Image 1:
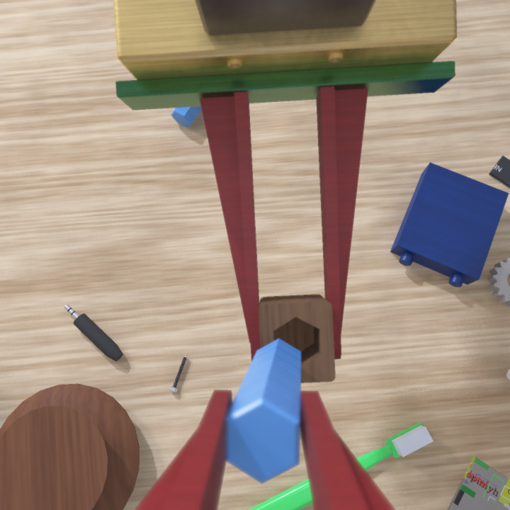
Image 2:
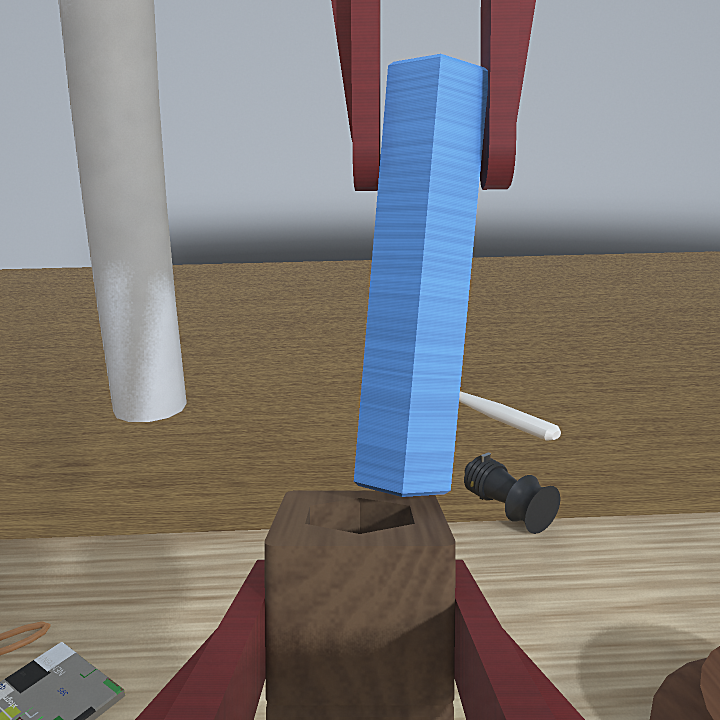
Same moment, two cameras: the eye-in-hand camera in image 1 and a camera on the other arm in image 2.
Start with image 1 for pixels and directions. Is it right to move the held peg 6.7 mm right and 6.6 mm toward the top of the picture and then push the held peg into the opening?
No. Swing the held peg's tail end 5° right, pivoting on its tip. Roll it 3° counterclockwise, as seen from its tail end. Then make that move, and push it straight in.
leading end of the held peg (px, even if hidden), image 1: [279, 363]
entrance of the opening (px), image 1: [297, 343]
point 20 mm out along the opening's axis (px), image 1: [301, 356]
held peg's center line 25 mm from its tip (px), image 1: [274, 383]
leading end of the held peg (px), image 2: [401, 483]
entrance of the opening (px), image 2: [360, 514]
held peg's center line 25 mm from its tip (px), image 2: [414, 336]
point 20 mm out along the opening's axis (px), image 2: [360, 389]
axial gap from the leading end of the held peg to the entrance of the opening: 3.4 mm
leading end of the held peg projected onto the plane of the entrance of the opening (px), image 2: [401, 503]
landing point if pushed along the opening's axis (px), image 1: [278, 361]
